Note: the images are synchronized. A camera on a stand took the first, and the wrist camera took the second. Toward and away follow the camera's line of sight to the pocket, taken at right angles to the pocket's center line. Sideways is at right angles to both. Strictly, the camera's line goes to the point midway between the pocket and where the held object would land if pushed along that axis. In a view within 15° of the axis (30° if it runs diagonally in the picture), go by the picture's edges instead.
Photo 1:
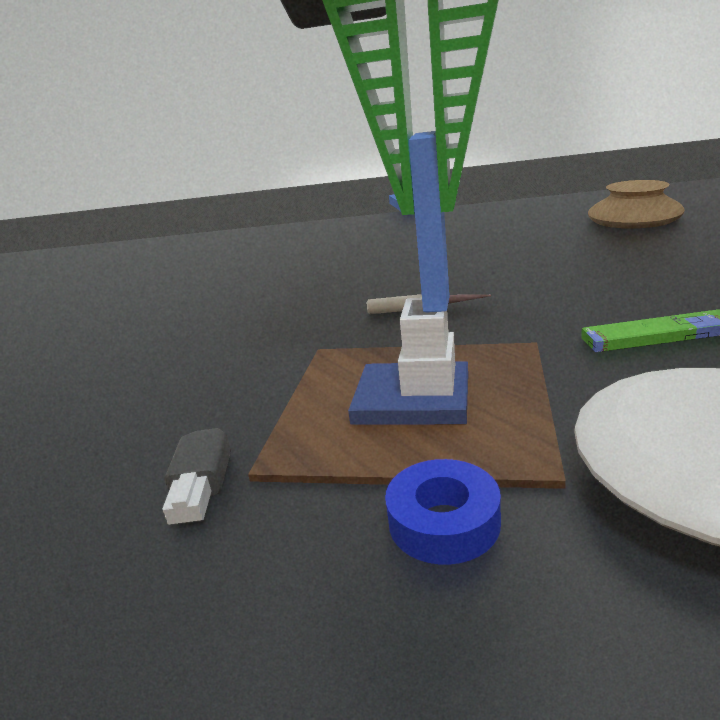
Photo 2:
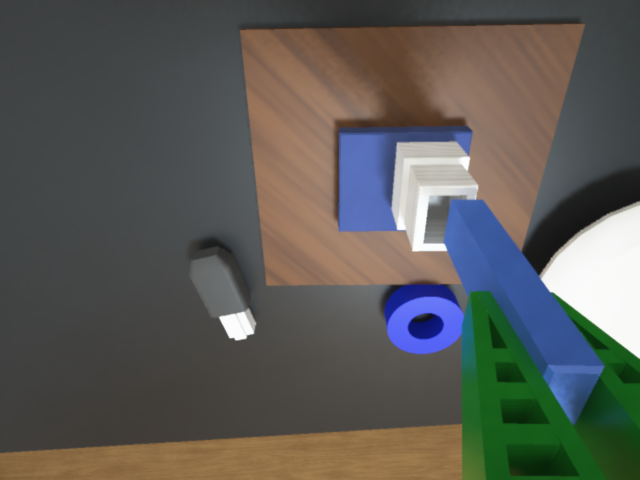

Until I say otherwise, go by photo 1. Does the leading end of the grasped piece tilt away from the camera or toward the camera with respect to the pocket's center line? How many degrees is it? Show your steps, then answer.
Leading end at [436, 305]
50 mm back along its center line: [426, 170]
If it were straight, that would be at [427, 170]
The difference has a component of 0.3 px away from the camera
At about 0.46 px/mm, that's 0.3 / 0.46 = 0.7 mm
Its rear end leans asin(0.7 / 50) = 1° that way, so its leading end points toward the camera
Answer: toward, 1°
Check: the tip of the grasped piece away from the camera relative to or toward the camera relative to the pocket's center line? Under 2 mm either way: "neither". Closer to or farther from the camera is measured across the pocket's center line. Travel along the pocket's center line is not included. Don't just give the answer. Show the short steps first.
Photo 1: leading end at [436, 305], pocket at [423, 307]
Photo 2: leading end at [461, 220], pocket at [444, 220]
Let g be the gap along the axis, d the offset away from photo 1's camera, and s the offset to the right in photo 1
s ≈ 5.0 mm
In photo 1 it looks 0.1 mm out along the axis: 0.93 g + 0.37 d = 0.1
In photo 2 it looks 2.1 mm out along the axis: 0.54 g - 0.77 d + 0.34 s = 2.1
Solving: g = 0.2 mm, d = -0.3 mm
Answer: neither
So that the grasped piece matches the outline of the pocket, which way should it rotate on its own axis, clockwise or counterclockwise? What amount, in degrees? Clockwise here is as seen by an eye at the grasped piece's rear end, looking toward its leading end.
counterclockwise, 1°
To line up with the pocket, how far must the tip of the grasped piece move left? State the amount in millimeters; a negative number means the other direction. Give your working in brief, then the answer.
Leading end at [436, 305], pocket at [423, 307]
Gap along the axis ≈ 0.2 mm
Pushed straight in, it lands at [436, 306]
Its miss has a component of 13.0 px right
Scale that way ≈ 2.63 px/mm
Offset = 13.0 / 2.63 = 4.9 mm
Answer: +4.9
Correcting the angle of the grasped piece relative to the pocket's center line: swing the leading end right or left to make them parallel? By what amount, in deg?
0°
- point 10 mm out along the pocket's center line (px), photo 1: [421, 282]
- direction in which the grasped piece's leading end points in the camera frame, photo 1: [0.13, 0.89, 0.43]
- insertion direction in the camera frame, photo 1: [0.12, 0.89, 0.44]
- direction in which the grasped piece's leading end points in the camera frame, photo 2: [0.02, -0.52, 0.86]
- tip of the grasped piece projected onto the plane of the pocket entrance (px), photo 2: [461, 219]
